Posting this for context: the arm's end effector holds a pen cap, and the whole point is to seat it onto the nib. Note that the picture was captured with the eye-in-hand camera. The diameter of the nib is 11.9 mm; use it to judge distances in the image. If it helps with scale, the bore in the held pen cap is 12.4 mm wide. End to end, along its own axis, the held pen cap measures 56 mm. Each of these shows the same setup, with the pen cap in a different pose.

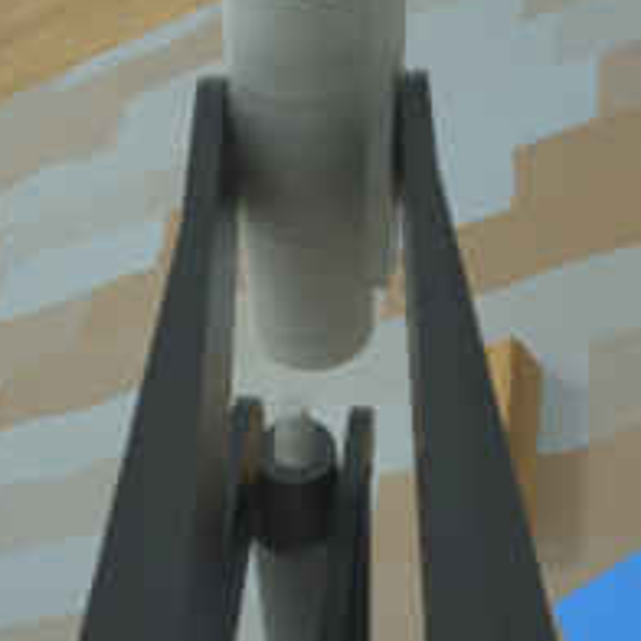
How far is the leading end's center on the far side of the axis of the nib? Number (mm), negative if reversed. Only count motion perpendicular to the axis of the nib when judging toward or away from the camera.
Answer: 0

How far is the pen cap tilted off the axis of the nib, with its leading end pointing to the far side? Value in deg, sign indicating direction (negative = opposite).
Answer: 3

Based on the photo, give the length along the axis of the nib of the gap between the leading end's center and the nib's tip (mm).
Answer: 16 mm

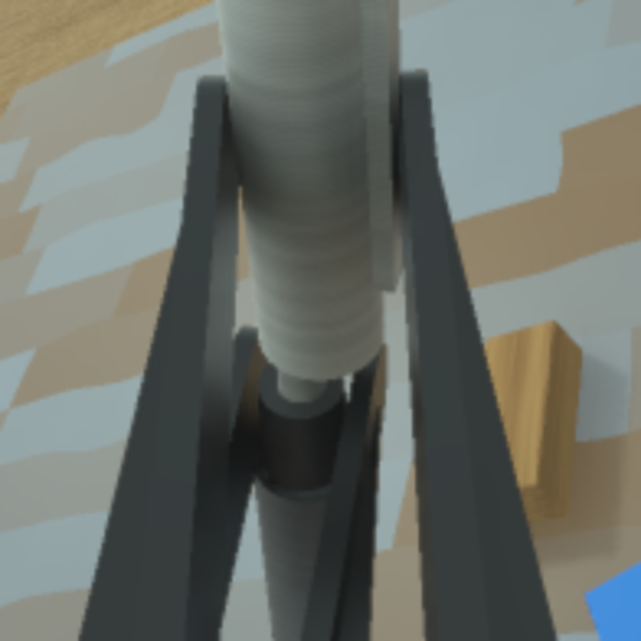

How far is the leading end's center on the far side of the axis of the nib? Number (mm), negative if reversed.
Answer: 0

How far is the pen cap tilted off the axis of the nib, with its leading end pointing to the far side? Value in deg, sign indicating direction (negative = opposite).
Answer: -1

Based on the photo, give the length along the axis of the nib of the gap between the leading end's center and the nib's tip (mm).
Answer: 0 mm

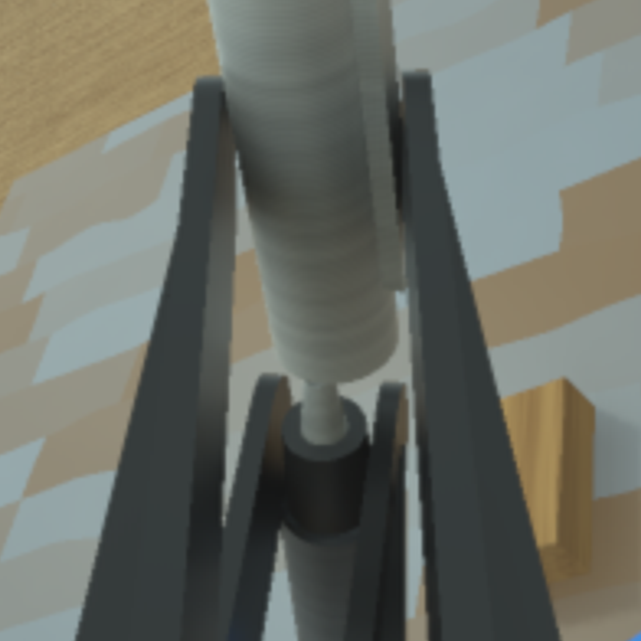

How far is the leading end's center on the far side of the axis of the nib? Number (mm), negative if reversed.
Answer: 1

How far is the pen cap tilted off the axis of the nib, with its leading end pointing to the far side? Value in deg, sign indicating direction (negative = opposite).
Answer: 0

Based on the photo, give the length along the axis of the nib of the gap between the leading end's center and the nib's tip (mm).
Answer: 5 mm

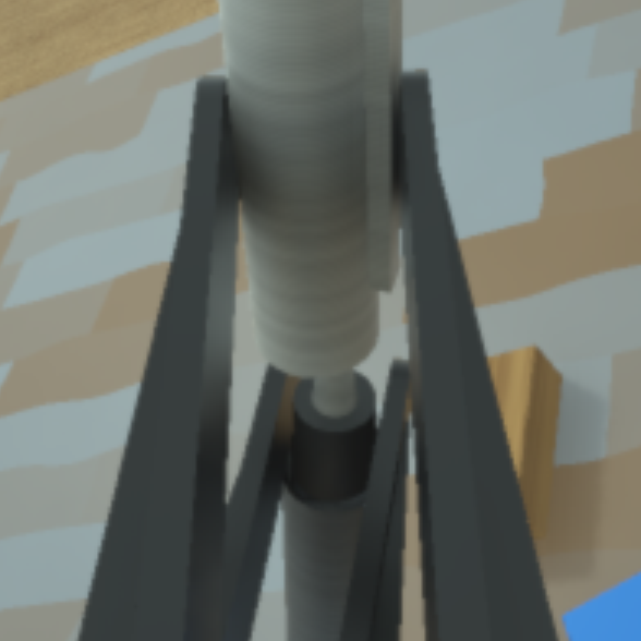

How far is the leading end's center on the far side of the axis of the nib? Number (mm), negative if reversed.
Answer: -3

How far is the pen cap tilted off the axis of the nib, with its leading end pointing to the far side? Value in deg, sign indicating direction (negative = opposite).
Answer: 1

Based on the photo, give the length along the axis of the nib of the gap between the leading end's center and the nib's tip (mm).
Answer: 8 mm

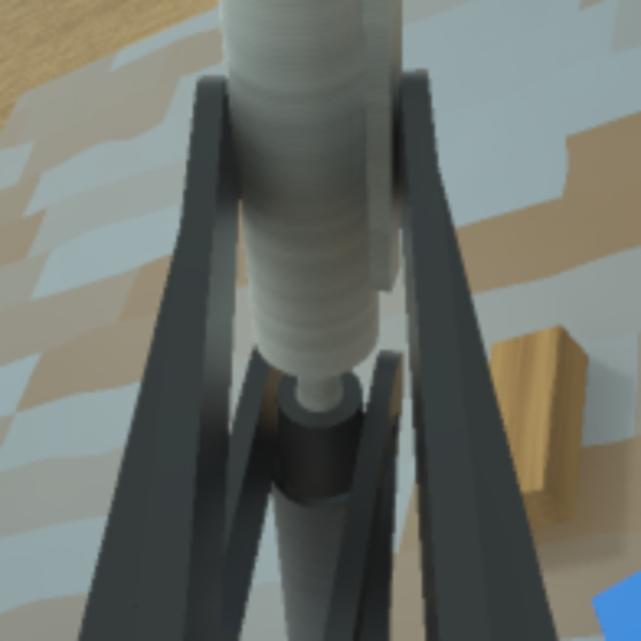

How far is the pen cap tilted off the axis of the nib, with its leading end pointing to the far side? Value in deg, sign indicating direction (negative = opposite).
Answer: 0

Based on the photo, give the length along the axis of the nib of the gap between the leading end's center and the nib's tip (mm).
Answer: 3 mm

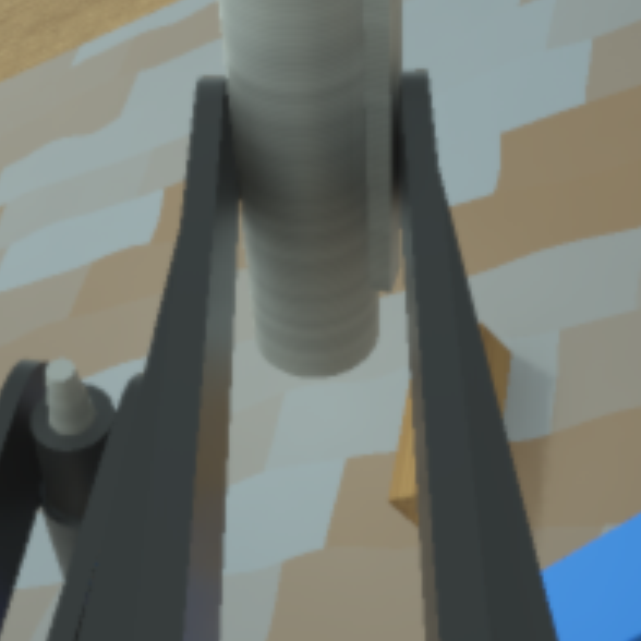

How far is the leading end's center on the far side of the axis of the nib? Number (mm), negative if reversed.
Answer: -7

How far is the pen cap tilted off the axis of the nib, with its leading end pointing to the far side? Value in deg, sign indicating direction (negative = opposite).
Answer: 0

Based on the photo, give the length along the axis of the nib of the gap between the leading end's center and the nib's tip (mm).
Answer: 7 mm

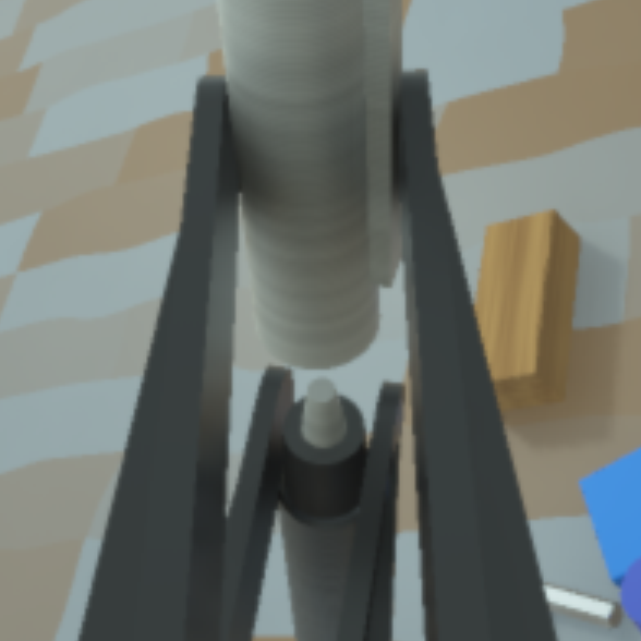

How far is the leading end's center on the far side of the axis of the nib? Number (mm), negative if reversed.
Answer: 3

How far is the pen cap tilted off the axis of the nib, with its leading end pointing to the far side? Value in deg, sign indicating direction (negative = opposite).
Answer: -4

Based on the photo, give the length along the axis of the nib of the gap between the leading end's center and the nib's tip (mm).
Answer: 12 mm

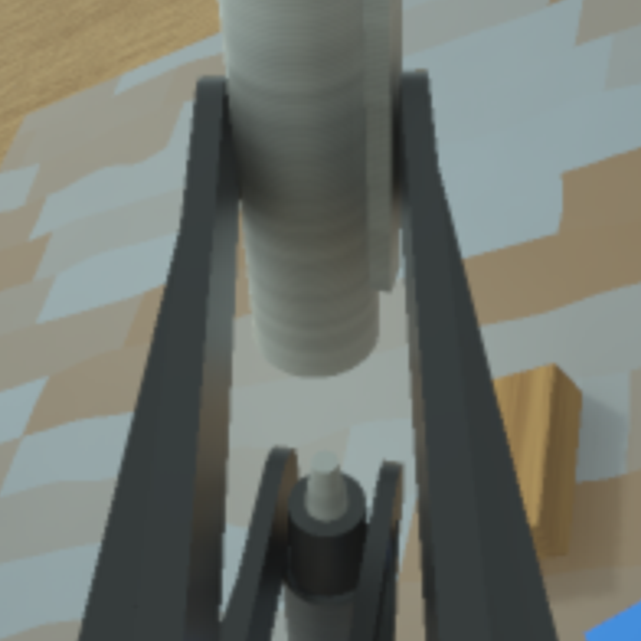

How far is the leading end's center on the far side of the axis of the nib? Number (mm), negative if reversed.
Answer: 0

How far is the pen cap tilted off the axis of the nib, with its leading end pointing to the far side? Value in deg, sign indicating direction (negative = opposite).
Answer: 0

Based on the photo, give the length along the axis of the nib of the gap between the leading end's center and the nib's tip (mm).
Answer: 27 mm
